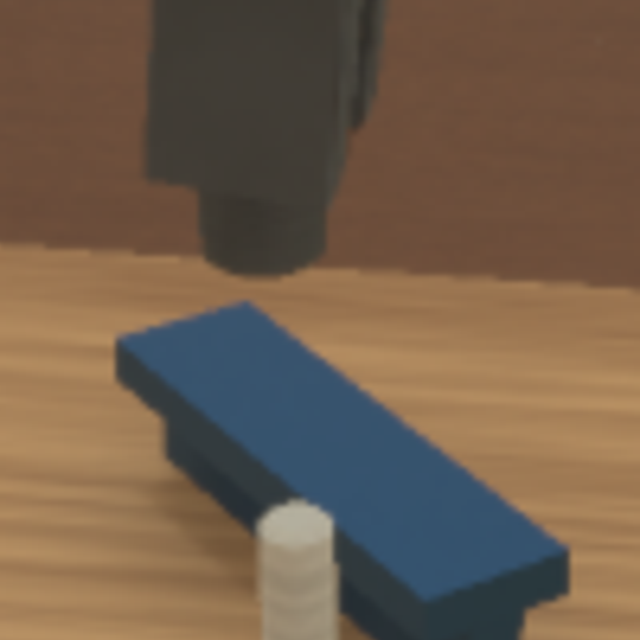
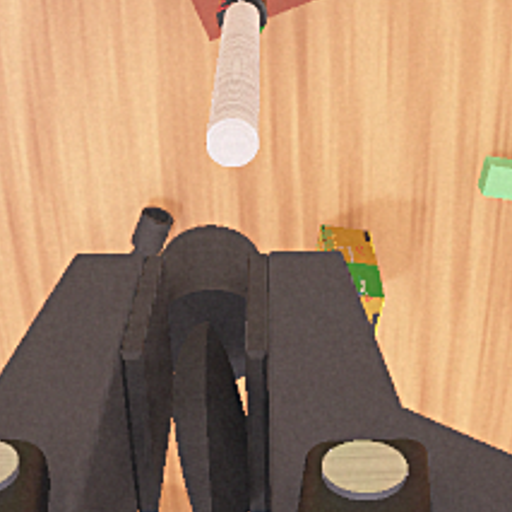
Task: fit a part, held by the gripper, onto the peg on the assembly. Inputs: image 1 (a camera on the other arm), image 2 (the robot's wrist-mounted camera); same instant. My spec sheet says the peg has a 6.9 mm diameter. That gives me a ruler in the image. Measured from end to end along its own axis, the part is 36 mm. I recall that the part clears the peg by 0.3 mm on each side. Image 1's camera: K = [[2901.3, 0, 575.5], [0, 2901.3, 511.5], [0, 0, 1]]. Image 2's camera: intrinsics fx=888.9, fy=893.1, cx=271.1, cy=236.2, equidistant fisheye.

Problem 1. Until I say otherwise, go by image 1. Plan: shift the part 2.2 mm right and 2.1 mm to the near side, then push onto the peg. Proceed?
No. Swing the part's rear end 3 degrees to the far side, pivoting on its leading end. Then make that move, and slide it straight on.

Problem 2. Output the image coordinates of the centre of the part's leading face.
(264, 248)

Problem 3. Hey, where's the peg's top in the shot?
(296, 516)

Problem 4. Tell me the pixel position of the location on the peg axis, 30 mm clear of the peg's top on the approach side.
(289, 220)

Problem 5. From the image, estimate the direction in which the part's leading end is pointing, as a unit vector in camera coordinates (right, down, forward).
[-0.01, 0.82, 0.57]

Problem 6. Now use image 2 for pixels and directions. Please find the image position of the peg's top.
(232, 146)

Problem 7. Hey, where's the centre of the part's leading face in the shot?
(210, 269)

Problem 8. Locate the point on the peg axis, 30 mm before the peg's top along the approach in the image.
(223, 266)

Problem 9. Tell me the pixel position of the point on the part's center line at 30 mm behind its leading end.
(214, 478)

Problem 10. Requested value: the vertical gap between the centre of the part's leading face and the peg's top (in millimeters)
26.3 mm

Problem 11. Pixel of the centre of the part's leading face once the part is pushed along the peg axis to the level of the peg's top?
(220, 164)

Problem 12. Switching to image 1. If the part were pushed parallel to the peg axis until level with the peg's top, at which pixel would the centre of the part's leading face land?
(271, 505)

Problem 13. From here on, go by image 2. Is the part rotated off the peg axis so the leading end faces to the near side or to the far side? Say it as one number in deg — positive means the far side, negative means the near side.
-1

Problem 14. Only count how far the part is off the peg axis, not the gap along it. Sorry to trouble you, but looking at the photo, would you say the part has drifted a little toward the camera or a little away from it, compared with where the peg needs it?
away

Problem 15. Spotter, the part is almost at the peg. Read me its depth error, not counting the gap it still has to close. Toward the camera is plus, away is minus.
-2.8 mm
